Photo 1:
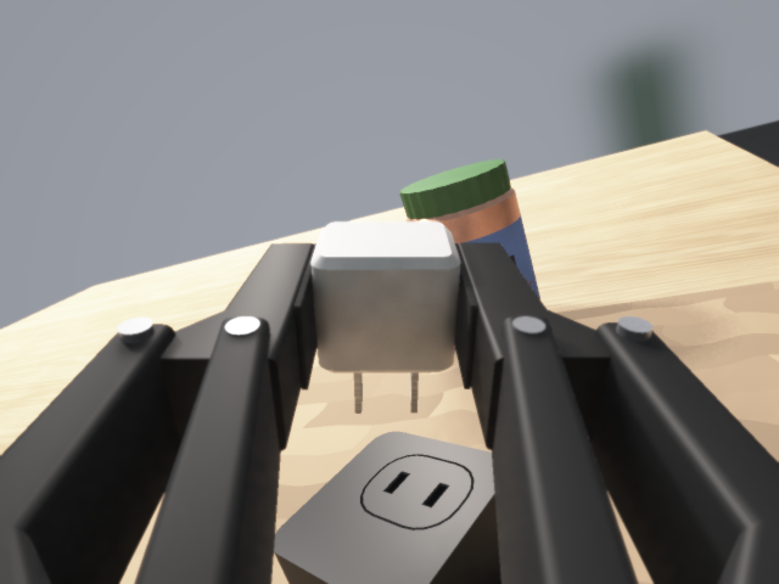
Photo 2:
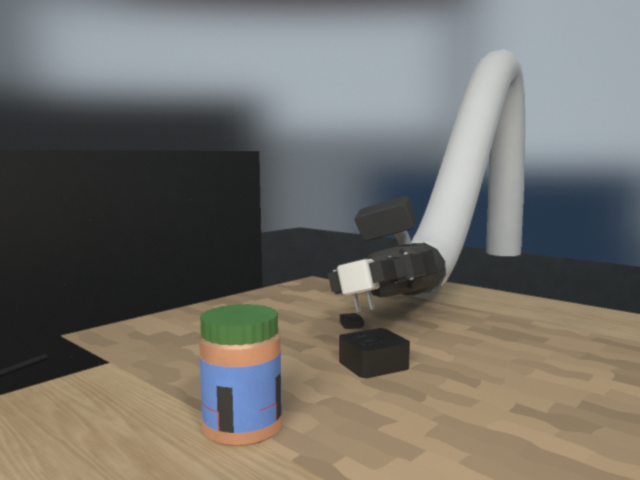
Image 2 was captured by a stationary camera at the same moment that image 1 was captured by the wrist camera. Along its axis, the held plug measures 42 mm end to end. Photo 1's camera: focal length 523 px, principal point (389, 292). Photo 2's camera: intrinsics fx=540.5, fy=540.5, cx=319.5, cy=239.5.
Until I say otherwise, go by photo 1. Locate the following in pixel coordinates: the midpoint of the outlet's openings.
(415, 488)
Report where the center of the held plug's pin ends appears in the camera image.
(386, 405)
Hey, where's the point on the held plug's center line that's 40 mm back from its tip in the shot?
(385, 246)
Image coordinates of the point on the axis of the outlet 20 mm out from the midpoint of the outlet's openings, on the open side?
(391, 420)
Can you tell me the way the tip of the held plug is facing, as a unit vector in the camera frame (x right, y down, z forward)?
[0.00, 0.89, 0.45]
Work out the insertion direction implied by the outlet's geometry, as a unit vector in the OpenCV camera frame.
[0.30, 0.91, 0.29]
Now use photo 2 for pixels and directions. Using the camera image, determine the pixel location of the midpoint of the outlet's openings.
(365, 338)
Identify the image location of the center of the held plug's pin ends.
(365, 310)
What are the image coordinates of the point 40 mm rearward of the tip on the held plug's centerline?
(355, 264)
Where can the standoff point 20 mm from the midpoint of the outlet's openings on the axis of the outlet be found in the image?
(365, 315)
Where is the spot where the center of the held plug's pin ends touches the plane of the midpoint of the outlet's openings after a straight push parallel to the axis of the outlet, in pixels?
(365, 338)
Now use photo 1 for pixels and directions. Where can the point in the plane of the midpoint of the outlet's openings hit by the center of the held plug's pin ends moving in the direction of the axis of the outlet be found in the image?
(415, 488)
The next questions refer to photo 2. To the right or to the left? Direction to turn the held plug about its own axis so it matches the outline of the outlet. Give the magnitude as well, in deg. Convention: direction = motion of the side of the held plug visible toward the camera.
left, 39.6°
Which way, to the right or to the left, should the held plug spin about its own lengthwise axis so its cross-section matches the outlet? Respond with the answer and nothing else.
left
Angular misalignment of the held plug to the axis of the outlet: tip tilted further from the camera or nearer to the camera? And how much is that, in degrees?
nearer, 14.5°
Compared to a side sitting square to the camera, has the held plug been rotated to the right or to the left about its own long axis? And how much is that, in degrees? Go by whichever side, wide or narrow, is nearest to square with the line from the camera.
Can't tell exactly from this view: probably between 29.0° left and 1.0° left. A closer look or another angle would help.
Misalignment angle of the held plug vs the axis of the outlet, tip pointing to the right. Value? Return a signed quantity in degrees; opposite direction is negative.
13.2
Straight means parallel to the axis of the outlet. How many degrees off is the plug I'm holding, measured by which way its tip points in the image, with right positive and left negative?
13.2°
